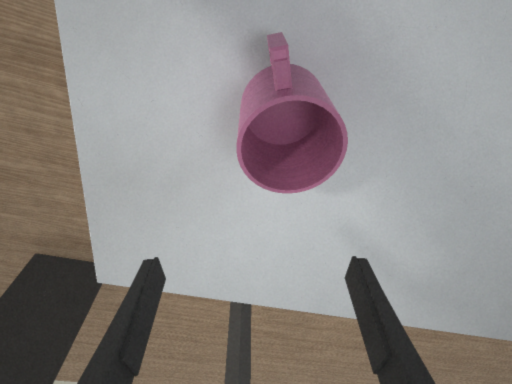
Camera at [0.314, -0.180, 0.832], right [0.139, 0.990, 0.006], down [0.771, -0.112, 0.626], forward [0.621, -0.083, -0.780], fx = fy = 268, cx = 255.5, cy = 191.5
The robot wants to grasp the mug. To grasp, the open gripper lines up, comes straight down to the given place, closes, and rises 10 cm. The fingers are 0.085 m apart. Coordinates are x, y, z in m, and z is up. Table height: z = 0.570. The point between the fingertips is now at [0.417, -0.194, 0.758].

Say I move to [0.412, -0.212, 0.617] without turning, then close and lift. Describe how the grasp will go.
It's held firmly, and lifts cleanly.

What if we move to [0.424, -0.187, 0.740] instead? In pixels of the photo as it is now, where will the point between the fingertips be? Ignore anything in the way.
[270, 245]

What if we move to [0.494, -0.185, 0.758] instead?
[286, 338]
